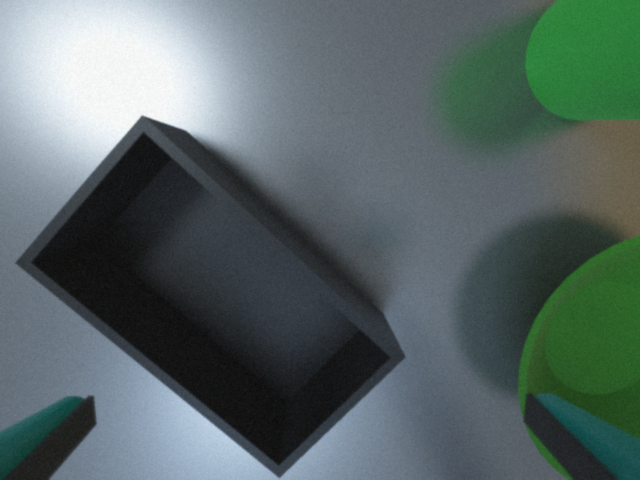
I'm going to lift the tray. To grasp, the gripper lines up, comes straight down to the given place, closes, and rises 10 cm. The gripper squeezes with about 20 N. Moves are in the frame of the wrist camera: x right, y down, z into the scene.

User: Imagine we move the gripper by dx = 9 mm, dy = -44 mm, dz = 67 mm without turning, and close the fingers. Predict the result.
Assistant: It's held firmly, and lifts cleanly.

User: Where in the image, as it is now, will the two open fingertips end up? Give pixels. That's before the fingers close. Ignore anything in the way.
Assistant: (212, 227) and (459, 227)

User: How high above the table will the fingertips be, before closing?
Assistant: 29 mm

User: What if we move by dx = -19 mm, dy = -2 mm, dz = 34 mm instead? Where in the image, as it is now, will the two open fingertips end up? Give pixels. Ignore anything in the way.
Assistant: (97, 356) and (408, 355)

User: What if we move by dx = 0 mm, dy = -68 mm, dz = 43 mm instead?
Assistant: (168, 156) and (458, 158)

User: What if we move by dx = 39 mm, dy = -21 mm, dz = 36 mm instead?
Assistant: (281, 296) and (585, 296)

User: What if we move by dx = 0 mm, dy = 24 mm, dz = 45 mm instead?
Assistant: (170, 423) and (457, 421)
